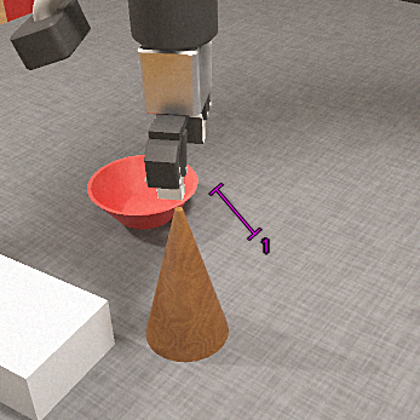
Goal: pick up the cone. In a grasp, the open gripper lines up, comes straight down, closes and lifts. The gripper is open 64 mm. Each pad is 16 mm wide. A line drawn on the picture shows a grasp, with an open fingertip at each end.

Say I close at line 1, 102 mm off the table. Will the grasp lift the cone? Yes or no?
No
